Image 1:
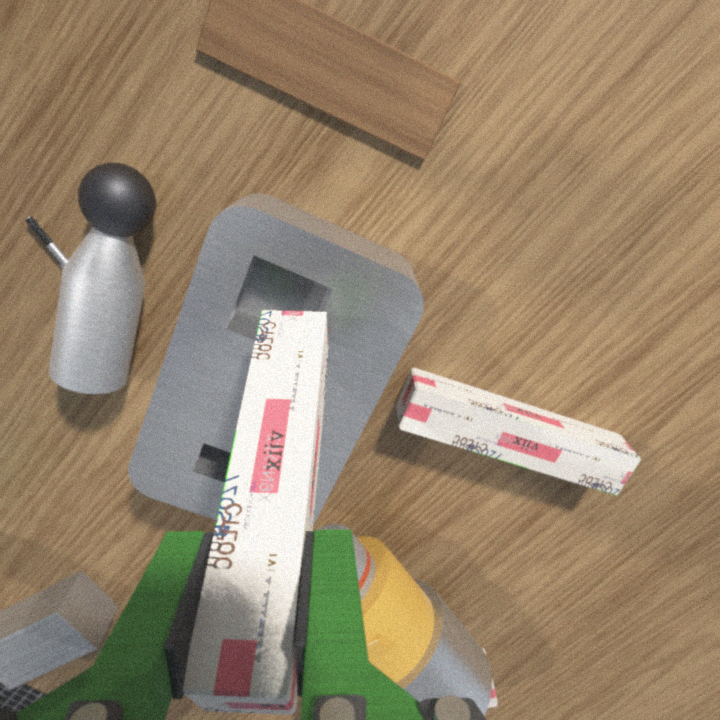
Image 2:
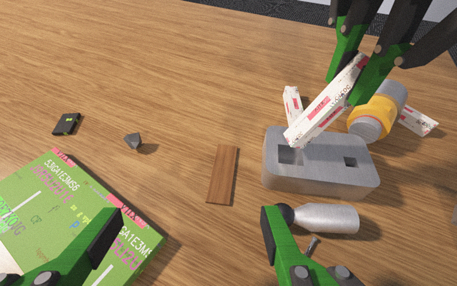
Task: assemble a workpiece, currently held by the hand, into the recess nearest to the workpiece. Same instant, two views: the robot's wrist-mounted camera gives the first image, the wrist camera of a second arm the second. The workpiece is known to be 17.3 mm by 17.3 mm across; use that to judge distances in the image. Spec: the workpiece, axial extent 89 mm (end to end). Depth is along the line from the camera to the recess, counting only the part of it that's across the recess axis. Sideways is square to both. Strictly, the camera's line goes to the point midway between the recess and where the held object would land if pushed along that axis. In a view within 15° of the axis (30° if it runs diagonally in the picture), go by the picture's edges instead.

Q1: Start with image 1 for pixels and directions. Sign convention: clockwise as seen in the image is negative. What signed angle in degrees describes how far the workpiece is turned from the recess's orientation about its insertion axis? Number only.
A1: 24
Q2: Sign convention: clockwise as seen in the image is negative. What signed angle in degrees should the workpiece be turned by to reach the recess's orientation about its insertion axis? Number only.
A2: -24
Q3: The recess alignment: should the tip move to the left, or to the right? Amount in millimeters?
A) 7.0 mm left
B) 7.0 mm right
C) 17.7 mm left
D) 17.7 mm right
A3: A
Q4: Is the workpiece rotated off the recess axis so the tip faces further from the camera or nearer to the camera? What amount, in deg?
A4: 25 degrees nearer
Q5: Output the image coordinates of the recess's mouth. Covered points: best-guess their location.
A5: (278, 309)
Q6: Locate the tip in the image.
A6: (296, 331)
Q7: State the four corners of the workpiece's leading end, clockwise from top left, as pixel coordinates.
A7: (265, 310), (324, 312), (326, 351), (271, 349)
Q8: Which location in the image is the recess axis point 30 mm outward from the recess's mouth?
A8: (263, 347)
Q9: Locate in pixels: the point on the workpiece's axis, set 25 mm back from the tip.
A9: (286, 404)
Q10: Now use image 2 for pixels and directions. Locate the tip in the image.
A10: (292, 141)
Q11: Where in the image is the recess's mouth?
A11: (290, 154)
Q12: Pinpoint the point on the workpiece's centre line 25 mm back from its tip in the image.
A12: (310, 123)
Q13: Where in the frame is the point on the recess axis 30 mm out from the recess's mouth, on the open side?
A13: (298, 134)
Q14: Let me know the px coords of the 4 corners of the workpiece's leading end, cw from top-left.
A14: (283, 134), (294, 136), (301, 148), (290, 147)
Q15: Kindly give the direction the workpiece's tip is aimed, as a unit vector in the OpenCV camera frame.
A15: [-0.45, 0.64, 0.63]
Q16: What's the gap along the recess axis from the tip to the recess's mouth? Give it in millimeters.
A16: 12.3 mm
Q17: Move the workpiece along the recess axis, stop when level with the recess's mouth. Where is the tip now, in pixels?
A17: (289, 149)
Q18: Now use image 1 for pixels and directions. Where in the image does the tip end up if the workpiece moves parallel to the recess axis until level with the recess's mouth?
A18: (300, 317)
